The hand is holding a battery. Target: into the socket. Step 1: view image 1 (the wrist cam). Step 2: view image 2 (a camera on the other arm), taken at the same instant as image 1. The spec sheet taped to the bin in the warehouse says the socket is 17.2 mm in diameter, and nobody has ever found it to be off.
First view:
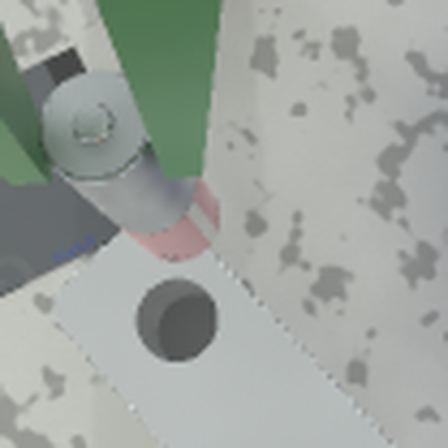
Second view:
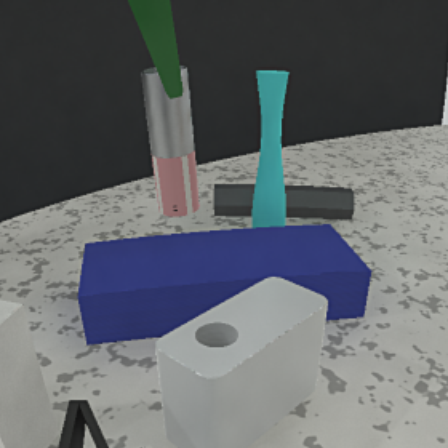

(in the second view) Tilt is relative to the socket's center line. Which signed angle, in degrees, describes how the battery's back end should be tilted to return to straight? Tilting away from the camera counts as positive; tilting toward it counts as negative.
+5°
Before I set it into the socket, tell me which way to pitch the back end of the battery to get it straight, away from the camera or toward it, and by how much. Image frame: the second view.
Away from the camera by 5°
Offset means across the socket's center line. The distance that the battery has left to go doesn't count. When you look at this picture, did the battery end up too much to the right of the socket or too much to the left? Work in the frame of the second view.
left
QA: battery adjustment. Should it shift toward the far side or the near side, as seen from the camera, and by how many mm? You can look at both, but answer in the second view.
Near side, 5.7 mm
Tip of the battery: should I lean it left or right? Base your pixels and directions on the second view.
Left.
